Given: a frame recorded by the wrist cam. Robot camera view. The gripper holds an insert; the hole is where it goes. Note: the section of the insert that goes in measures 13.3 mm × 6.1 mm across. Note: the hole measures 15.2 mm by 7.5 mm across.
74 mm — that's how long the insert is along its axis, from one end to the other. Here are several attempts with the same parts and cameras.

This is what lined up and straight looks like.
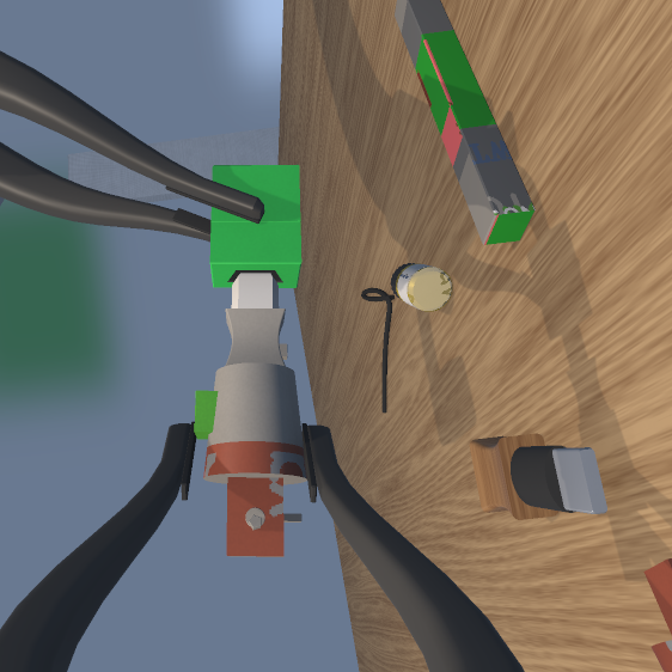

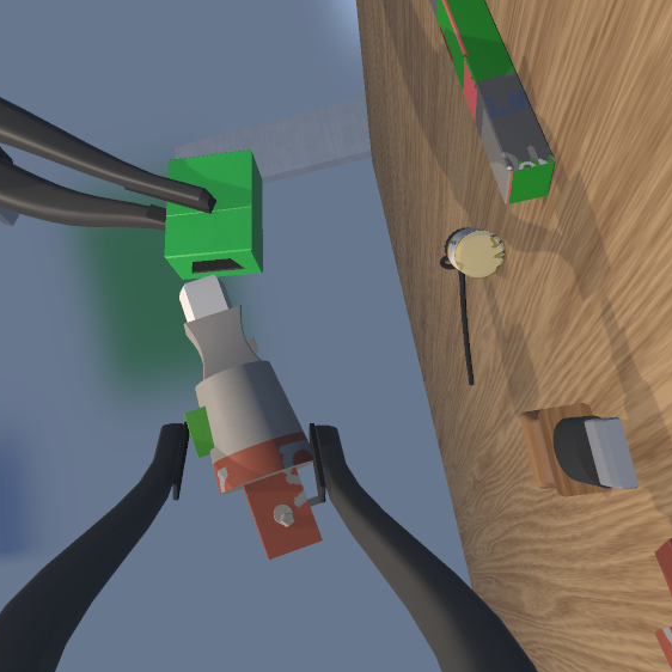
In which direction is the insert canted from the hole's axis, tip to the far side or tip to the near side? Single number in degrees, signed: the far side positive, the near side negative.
0

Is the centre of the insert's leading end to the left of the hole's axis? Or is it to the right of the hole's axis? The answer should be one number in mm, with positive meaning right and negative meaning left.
-4.2

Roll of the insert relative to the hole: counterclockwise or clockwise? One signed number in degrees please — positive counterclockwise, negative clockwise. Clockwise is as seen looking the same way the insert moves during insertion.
-13

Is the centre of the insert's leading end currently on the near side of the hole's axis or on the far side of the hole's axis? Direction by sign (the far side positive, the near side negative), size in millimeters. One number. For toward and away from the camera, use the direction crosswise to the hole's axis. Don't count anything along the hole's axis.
-2.5
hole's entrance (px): [215, 265]
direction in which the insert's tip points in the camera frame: [-0.32, -0.90, 0.29]

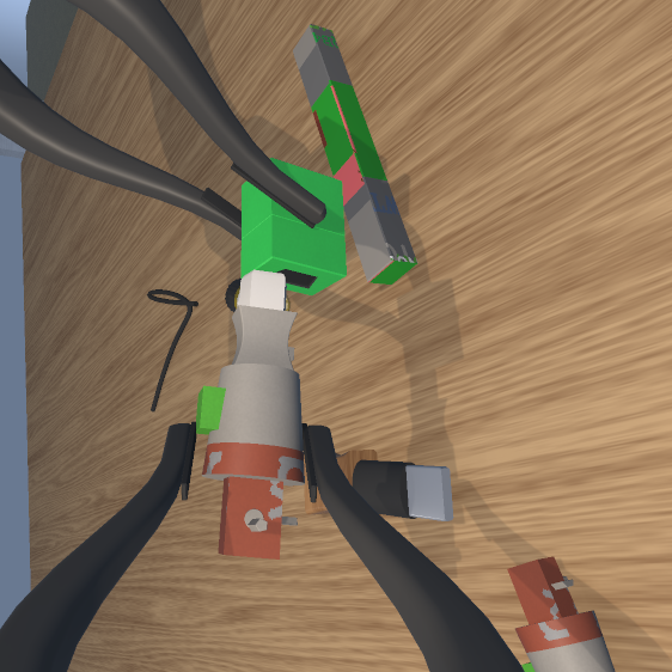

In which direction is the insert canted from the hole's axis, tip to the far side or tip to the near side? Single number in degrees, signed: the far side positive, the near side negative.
-2

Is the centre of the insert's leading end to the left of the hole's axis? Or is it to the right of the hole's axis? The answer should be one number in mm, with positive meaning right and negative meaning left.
-7.6

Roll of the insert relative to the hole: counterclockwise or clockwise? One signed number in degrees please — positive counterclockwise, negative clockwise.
19

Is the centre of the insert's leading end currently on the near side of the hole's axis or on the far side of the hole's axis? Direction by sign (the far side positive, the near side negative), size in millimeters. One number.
-3.7
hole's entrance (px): [293, 278]
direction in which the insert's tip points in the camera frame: [0.08, -0.95, 0.30]

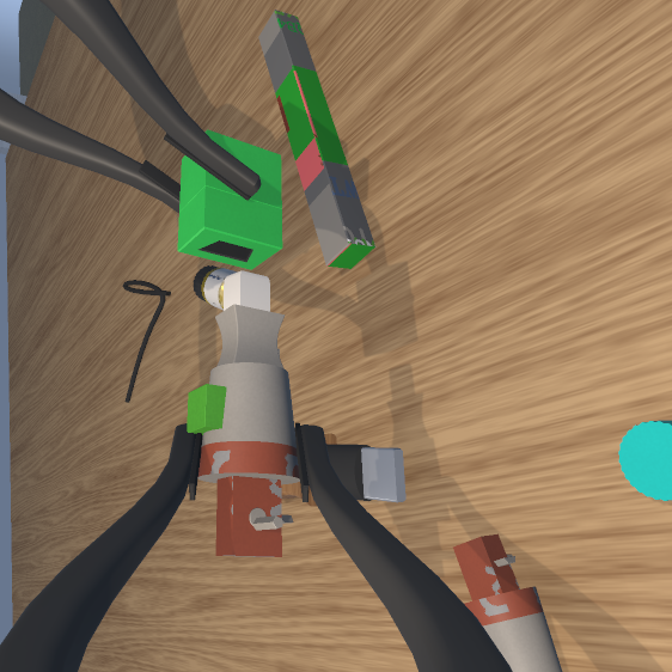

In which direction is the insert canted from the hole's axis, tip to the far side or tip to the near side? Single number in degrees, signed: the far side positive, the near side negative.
0

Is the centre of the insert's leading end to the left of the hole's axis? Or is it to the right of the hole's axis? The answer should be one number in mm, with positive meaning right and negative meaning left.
5.8

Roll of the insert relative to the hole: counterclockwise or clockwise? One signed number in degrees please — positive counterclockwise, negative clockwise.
1

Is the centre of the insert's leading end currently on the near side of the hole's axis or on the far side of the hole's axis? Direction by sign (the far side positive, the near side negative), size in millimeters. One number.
2.0
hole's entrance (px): [229, 250]
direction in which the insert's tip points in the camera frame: [0.02, -0.94, 0.34]

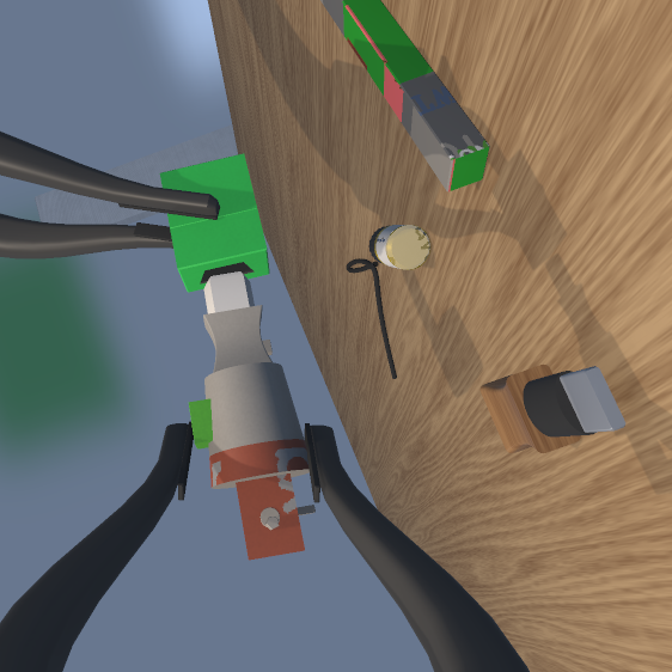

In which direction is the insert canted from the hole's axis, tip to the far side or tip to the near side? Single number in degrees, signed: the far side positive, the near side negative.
-2

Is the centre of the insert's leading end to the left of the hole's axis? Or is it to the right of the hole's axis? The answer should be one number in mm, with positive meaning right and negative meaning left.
-0.2

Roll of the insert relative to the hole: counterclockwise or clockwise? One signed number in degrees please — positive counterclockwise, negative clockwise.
-4

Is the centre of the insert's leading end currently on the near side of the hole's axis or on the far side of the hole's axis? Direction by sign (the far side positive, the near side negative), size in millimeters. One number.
-0.1
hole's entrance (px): [225, 272]
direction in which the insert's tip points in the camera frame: [-0.16, -0.94, 0.31]

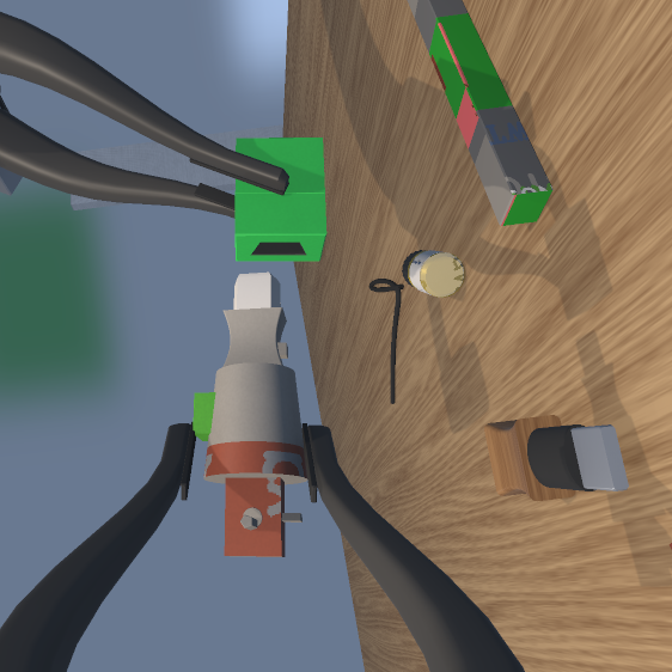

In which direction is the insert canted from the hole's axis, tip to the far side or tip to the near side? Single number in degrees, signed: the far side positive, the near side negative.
0

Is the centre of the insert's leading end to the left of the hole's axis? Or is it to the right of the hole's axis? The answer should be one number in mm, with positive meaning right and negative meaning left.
-6.7

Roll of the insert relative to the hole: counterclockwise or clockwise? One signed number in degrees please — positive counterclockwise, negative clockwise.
9

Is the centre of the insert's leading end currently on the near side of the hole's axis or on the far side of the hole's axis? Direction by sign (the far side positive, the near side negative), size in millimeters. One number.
2.6
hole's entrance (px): [279, 249]
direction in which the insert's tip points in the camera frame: [0.02, -0.94, 0.34]

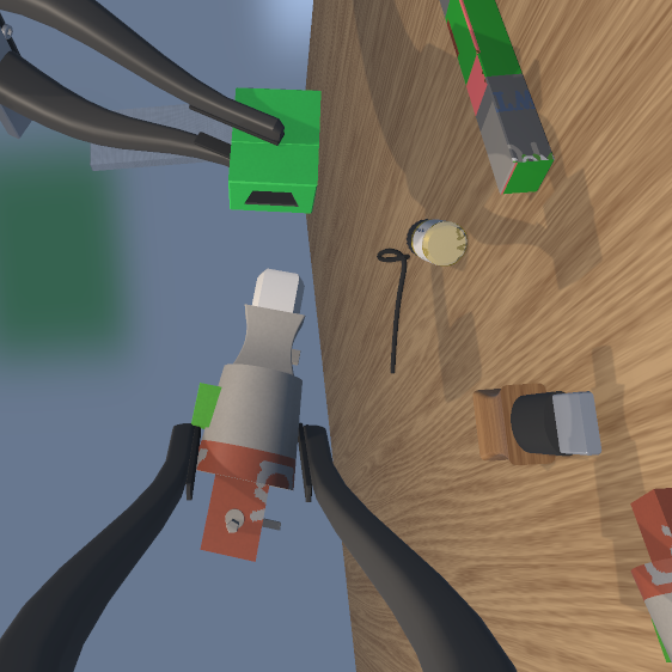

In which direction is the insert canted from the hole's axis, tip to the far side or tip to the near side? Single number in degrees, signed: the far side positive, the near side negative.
-4

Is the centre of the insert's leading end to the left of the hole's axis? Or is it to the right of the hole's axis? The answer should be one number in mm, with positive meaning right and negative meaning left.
4.2

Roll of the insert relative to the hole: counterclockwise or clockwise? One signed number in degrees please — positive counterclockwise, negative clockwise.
0

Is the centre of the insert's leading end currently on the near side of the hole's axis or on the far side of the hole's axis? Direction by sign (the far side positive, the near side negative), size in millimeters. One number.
-2.5
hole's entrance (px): [271, 198]
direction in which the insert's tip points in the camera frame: [0.20, -0.95, 0.22]

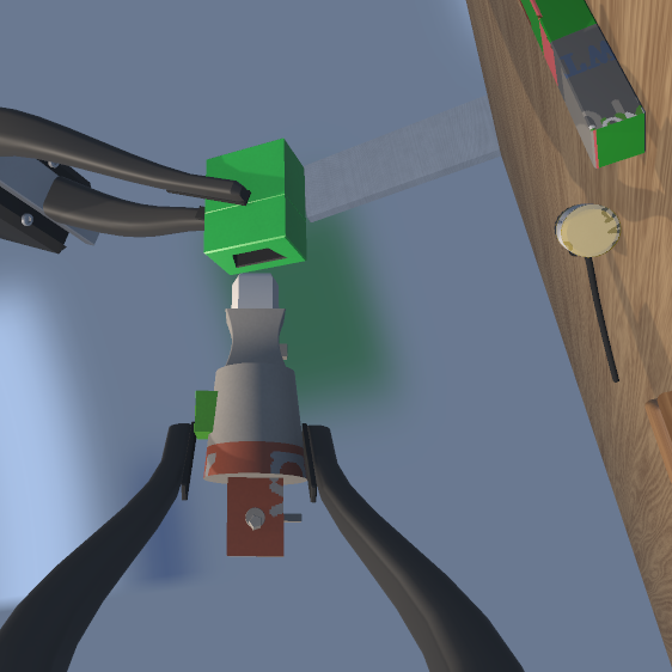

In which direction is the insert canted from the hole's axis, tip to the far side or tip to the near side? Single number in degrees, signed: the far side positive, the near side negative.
0

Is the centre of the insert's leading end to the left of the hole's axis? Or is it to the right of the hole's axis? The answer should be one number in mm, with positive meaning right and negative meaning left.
-0.1

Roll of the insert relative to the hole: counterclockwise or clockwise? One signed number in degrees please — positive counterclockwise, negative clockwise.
-25

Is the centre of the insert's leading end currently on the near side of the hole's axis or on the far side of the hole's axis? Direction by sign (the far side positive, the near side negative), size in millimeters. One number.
0.2
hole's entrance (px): [255, 257]
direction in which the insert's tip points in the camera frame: [0.02, -0.94, 0.34]
